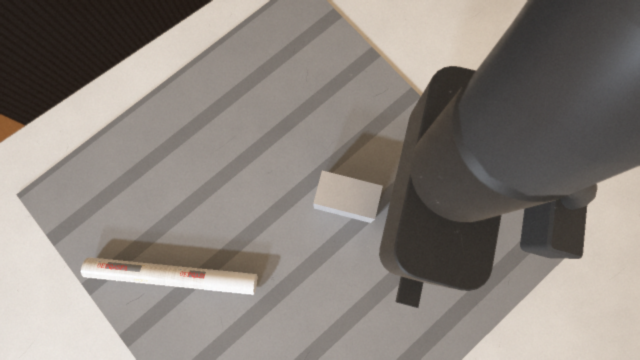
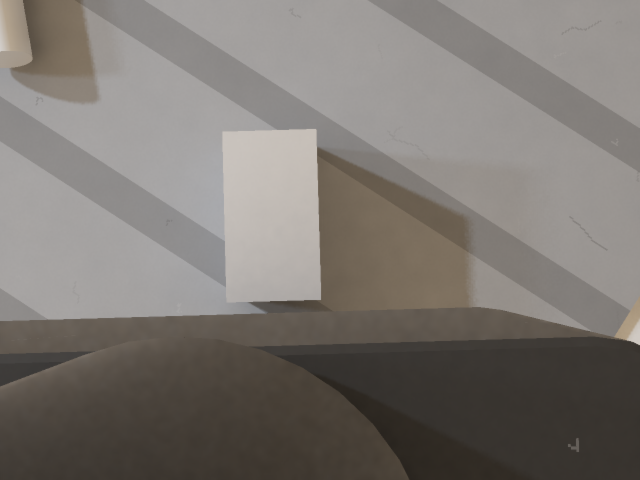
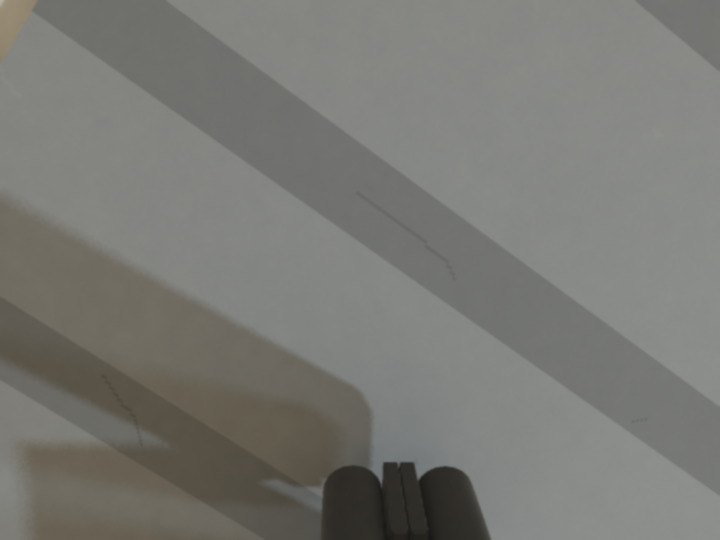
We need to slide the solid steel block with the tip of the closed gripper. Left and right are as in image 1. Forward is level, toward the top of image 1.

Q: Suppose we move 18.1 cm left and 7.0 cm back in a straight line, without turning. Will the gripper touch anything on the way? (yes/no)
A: yes
